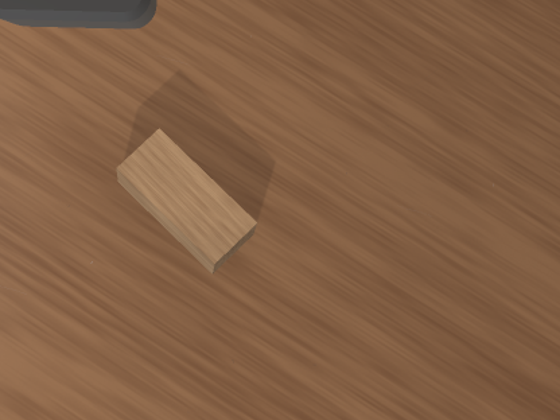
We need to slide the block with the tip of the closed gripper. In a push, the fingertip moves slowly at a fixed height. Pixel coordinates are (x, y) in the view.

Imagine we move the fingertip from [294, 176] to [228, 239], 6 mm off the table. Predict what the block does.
It slides, and turns clockwise by about 35° (seen from above).
